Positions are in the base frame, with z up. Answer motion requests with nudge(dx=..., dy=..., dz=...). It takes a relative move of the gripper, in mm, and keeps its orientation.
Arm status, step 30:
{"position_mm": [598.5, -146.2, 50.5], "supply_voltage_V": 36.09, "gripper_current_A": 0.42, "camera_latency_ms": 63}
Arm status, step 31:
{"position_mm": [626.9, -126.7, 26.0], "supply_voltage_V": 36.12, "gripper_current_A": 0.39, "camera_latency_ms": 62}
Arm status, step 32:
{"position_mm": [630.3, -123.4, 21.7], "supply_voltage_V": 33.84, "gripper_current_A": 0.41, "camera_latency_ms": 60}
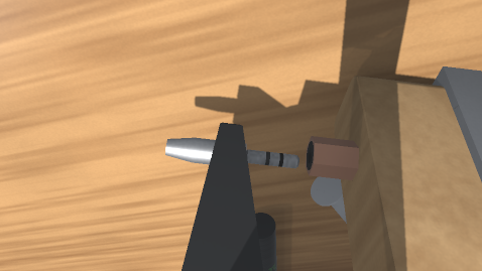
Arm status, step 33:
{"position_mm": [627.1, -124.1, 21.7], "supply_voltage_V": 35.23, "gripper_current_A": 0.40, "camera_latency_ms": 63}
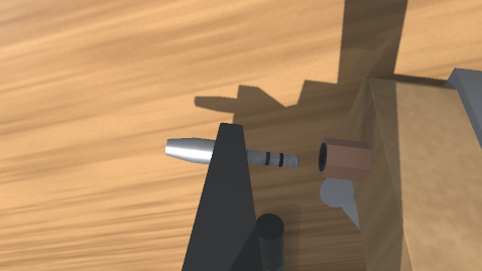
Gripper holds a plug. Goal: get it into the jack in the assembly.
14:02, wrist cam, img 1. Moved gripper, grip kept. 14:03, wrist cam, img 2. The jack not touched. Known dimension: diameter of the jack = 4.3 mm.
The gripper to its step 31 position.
nudge(dx=-0.2, dy=-2.6, dz=4.3)

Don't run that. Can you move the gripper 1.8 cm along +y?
nudge(dx=0.0, dy=18.0, dz=0.0)
